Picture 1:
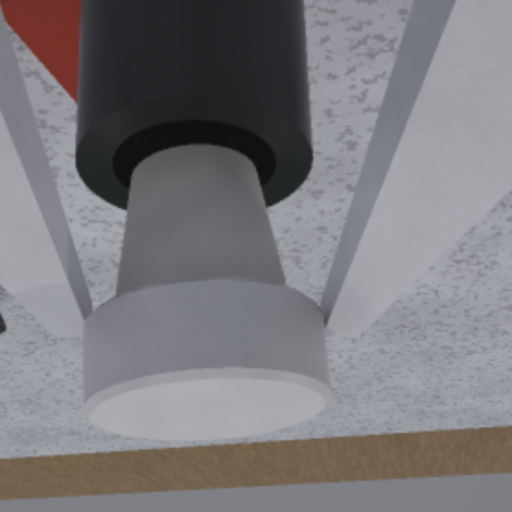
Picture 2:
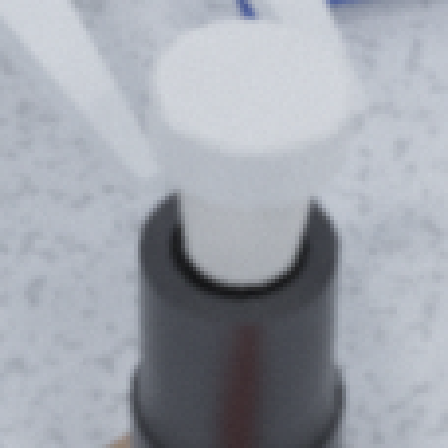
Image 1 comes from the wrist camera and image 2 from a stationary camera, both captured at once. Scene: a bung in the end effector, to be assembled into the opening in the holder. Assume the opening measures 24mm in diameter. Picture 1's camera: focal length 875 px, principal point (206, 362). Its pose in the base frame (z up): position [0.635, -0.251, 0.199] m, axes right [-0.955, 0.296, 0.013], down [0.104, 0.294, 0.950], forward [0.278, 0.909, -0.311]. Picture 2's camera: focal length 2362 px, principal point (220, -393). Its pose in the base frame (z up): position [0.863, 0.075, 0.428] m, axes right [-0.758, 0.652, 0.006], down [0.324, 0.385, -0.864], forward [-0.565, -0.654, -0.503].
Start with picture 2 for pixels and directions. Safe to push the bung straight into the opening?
No. Tilt the bung's back end 2° left, pivoting on its leading end. Move the bung 1 mm away from the camera. Then push it straight in.
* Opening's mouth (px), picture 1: (194, 166)
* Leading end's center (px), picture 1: (194, 179)
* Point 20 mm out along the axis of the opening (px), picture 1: (195, 293)
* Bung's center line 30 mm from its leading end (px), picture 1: (206, 373)
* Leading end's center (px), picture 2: (241, 243)
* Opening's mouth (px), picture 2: (239, 246)
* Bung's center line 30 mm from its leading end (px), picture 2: (250, 107)
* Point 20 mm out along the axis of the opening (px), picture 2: (240, 158)
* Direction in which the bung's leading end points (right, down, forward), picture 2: [-0.05, 0.87, 0.49]
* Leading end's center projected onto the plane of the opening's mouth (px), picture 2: (241, 250)
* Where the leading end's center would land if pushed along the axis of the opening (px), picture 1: (194, 170)
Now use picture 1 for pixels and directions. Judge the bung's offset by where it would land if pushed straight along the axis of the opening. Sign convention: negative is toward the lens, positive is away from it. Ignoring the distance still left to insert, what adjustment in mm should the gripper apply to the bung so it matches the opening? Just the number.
-1
